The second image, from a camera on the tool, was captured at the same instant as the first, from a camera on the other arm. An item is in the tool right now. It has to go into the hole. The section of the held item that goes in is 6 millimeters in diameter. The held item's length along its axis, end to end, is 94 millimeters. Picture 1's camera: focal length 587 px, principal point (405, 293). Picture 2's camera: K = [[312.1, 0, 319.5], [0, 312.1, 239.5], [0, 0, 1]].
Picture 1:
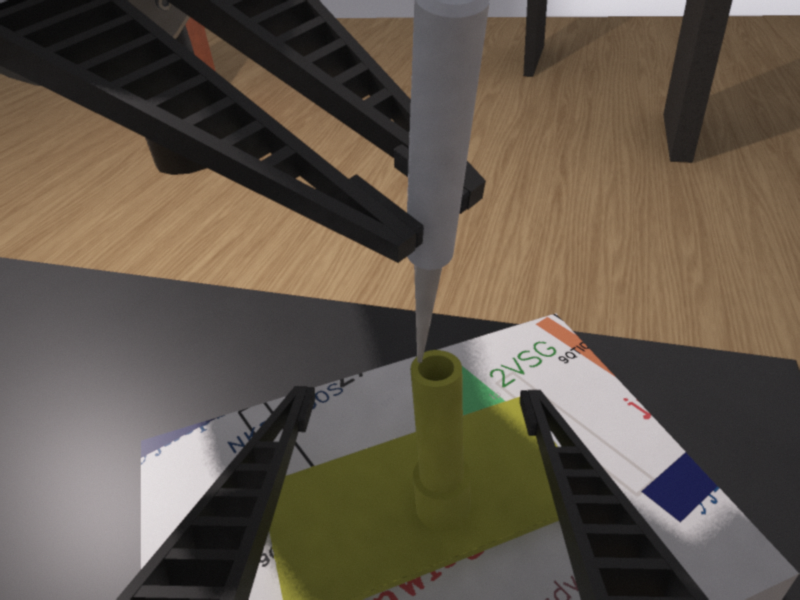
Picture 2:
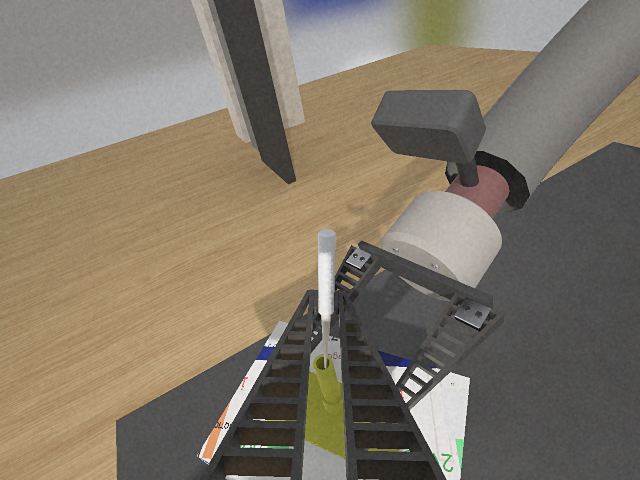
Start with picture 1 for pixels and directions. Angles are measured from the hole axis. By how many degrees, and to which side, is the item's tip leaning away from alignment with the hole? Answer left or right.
5 degrees, left
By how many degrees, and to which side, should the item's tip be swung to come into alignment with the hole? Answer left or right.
5 degrees, right
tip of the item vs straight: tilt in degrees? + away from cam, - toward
+18°
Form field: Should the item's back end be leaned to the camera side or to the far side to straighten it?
The back end should be leaned 18° to the far side.
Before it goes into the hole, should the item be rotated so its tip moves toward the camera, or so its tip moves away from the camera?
It should be rotated so its tip moves toward the camera.
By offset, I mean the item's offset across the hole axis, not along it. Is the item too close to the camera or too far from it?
Too far
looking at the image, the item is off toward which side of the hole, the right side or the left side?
the left side
